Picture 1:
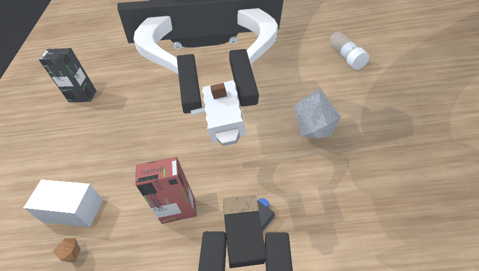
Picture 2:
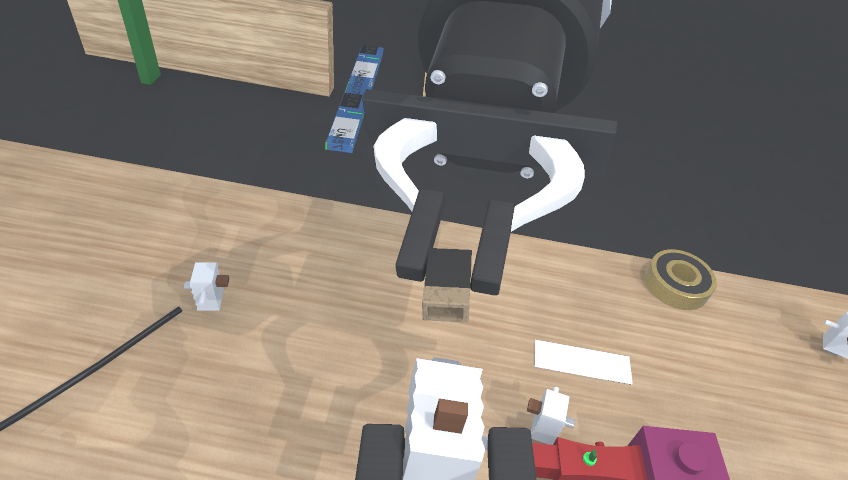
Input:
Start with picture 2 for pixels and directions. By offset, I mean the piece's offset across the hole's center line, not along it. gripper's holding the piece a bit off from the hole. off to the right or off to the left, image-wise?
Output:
to the right
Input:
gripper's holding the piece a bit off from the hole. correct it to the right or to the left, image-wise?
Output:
to the left
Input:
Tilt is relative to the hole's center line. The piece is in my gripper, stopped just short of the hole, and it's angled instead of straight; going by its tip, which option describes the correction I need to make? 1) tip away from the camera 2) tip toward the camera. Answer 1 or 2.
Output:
2
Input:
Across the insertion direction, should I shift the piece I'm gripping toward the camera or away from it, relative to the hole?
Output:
I should shift it away from the camera.
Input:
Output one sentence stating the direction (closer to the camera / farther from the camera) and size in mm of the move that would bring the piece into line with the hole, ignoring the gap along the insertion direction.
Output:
Move it 6.5 mm farther from the camera.
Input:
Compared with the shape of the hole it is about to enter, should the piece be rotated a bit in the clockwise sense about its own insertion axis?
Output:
No
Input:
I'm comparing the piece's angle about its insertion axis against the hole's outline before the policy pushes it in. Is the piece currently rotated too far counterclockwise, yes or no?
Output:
No.
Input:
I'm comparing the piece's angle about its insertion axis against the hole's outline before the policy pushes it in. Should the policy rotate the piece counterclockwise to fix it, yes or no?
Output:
Yes.
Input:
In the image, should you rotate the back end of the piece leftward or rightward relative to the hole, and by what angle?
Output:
Leftward, 2°
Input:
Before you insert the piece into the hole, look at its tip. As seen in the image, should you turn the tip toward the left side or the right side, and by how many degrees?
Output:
The right side, 2 degrees
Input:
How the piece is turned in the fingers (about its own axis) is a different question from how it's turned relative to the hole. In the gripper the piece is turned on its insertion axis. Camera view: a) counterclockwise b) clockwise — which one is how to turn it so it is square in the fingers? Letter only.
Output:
a
